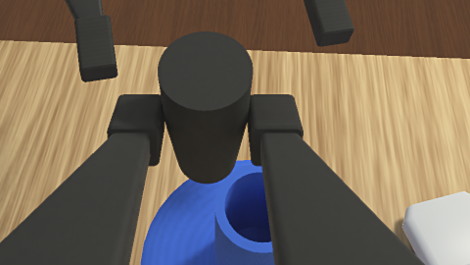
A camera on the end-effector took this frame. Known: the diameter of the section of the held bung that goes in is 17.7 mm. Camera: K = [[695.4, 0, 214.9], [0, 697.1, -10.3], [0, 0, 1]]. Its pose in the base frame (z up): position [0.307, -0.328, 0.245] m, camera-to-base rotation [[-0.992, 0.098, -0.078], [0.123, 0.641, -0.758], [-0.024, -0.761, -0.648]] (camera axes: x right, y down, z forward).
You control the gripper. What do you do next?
Move the held bung 13.8 mm right and 2.4 mm towards the camera. Then guide it straight in.
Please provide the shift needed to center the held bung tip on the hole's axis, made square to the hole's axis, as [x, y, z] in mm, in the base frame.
[-13.1, 4.8, -0.8]
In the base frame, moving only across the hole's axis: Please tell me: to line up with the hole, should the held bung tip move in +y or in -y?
+y
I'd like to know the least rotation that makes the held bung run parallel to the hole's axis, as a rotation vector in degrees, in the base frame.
[0, 0, 0]
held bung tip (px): (206, 156)
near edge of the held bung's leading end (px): (204, 183)
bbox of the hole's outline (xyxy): [224, 172, 297, 242]
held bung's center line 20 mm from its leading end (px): (206, 111)
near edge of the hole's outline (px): (260, 242)
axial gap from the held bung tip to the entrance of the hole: 20.0 mm
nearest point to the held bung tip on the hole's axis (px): (265, 169)
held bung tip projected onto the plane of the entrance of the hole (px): (207, 194)
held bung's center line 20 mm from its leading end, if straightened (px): (206, 111)
